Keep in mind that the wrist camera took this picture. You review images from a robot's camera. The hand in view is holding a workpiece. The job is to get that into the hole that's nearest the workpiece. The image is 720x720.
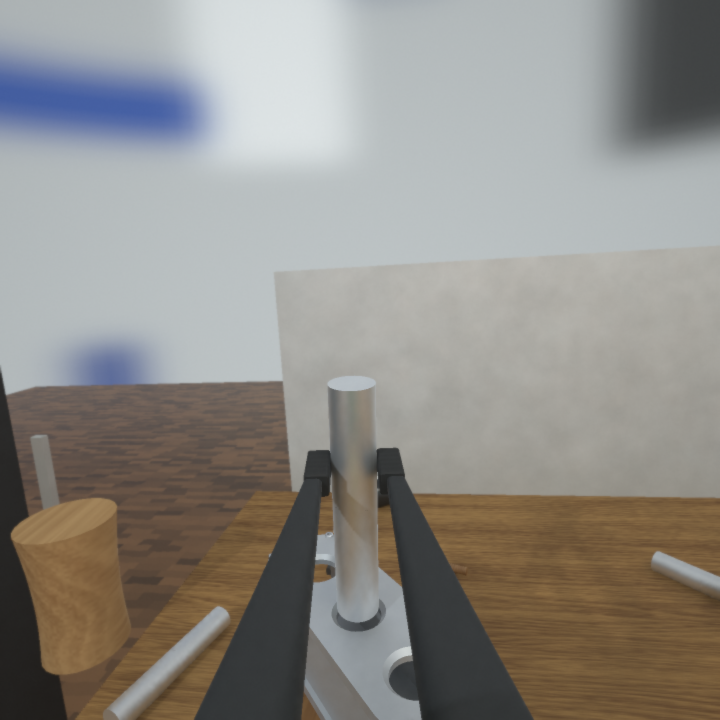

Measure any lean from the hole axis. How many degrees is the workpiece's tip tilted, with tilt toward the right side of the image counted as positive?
-2°

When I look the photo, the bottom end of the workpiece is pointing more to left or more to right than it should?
left

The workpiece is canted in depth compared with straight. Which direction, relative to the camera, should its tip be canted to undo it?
Toward the camera

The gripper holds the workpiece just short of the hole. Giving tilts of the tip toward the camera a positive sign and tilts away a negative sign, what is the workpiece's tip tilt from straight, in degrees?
-6°

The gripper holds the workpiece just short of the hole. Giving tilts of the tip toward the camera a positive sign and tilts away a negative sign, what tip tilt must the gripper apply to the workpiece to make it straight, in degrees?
+6°

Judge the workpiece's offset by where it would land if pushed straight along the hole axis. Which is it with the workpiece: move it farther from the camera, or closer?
Move it farther from the camera, 1.2 mm.
